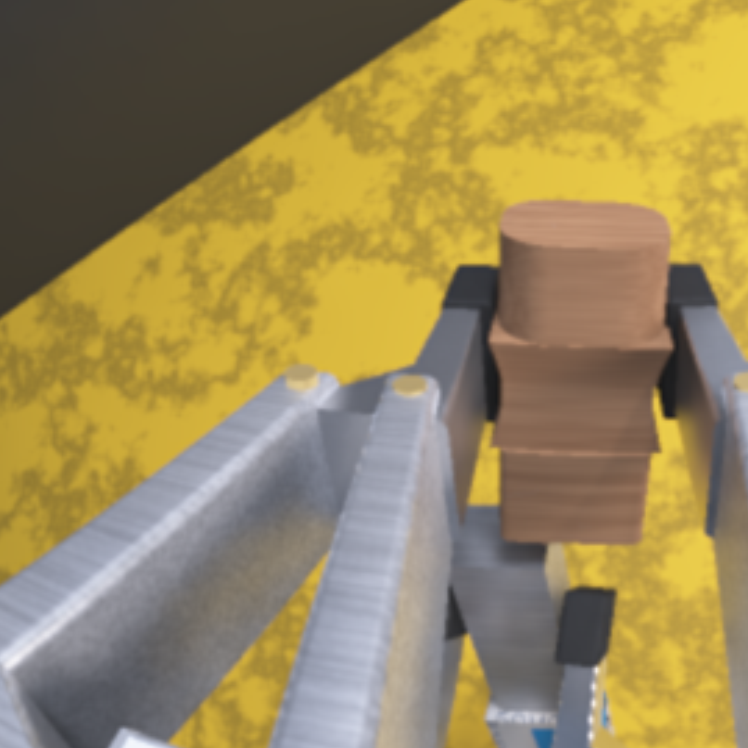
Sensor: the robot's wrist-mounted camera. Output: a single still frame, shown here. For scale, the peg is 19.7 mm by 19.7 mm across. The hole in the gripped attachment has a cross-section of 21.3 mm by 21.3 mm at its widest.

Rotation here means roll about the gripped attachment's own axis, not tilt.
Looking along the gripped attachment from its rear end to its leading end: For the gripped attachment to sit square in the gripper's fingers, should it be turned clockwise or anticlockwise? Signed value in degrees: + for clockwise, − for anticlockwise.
0
